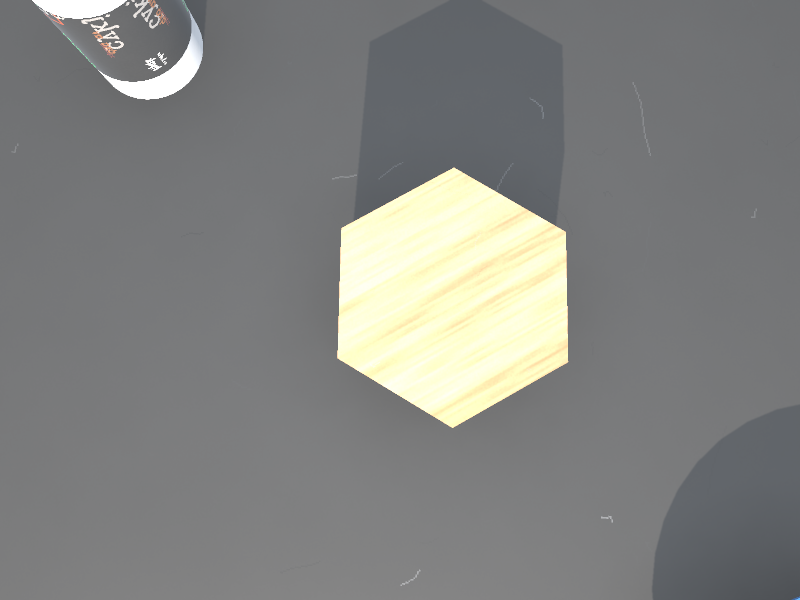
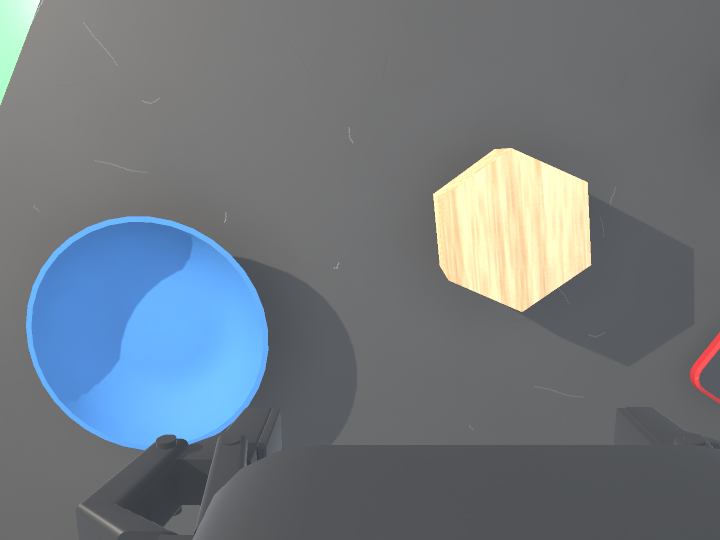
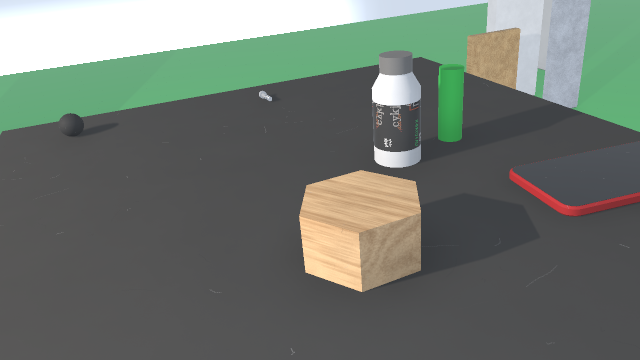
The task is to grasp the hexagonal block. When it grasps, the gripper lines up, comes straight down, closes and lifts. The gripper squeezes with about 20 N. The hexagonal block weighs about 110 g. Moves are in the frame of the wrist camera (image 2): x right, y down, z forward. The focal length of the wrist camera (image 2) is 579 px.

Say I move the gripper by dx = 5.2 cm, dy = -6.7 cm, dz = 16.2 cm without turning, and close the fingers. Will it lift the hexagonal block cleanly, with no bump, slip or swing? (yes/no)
yes

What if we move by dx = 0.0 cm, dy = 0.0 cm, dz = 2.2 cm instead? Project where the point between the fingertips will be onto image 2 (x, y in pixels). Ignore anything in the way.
(435, 407)
